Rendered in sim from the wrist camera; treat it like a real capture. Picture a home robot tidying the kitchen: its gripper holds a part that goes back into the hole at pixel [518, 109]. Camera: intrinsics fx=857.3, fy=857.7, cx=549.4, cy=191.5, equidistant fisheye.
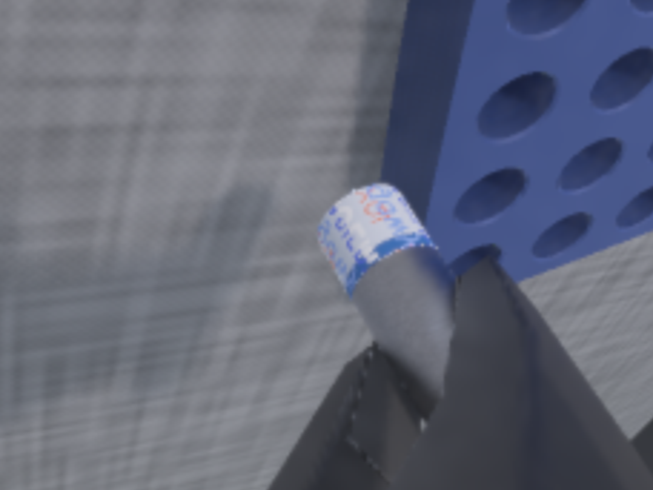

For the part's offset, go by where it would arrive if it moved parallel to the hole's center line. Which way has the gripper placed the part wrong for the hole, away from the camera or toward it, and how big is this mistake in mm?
Toward the camera, 12.3 mm.
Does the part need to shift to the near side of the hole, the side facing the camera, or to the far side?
far
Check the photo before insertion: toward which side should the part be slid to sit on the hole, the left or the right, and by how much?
The right, 38.6 mm
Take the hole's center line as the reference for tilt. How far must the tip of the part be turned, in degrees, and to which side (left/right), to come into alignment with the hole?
2 degrees, right
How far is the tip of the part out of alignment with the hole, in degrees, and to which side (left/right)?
2 degrees, left
